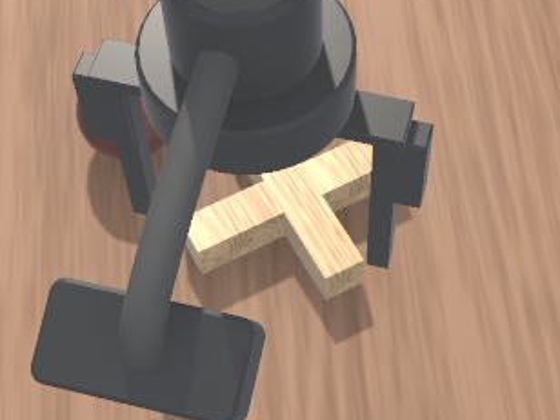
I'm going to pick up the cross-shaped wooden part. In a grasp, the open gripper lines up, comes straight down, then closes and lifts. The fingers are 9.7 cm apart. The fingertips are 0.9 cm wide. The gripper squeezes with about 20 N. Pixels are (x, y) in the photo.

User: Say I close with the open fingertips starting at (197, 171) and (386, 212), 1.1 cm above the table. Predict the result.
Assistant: It's held firmly, and lifts cleanly.
